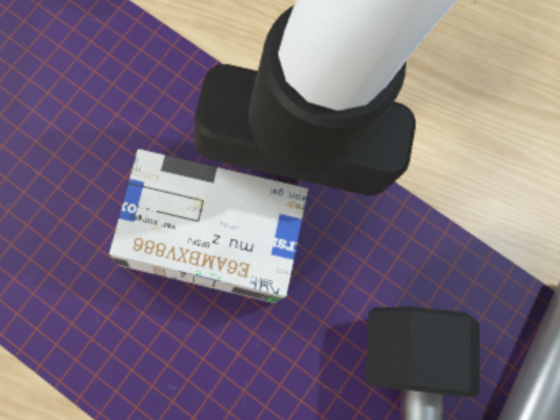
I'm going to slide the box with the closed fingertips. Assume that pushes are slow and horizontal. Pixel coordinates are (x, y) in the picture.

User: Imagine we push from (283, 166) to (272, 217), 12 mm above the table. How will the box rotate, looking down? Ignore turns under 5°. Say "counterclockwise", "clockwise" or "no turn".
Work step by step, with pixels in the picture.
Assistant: In the picture, it goes mostly down.
The center of mass is at (208, 228).
The push's line passes right of the center of mass.
Pushing down, right of the center of mass, turns it clockwise.
Answer: clockwise
